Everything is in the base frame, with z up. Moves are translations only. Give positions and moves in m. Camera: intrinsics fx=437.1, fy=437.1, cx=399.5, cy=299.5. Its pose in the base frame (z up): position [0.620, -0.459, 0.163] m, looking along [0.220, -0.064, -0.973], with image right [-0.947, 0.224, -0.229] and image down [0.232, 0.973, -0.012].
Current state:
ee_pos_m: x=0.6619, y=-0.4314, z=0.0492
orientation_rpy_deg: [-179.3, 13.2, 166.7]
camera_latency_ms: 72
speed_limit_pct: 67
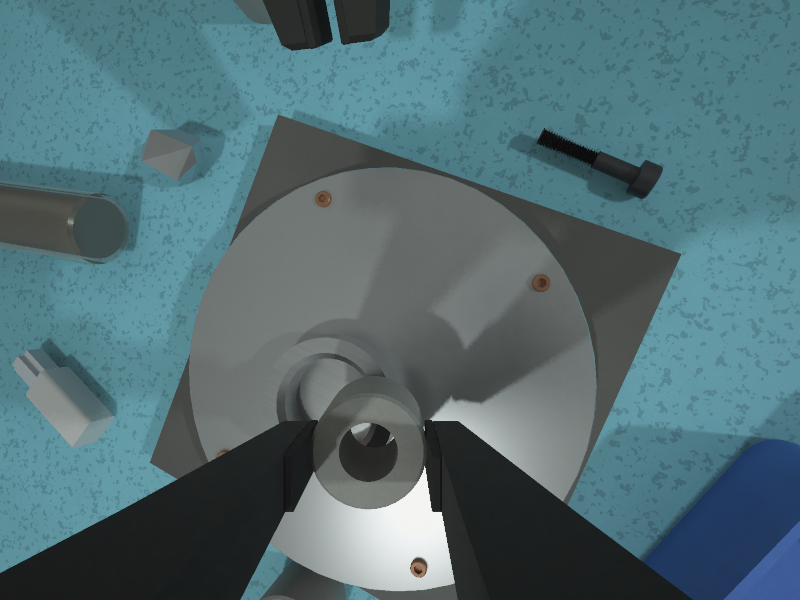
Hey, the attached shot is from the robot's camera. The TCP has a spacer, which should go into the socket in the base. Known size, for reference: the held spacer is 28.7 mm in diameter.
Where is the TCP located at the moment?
x=0.6619, y=-0.4314, z=0.0492
